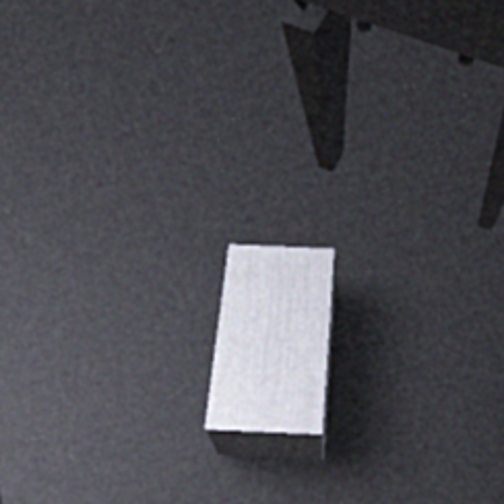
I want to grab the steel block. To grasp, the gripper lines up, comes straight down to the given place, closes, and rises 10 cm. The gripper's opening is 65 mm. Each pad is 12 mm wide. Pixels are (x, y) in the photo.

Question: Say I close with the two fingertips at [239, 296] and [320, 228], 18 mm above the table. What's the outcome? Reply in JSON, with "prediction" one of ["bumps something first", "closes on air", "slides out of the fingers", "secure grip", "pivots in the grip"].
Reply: {"prediction": "bumps something first"}
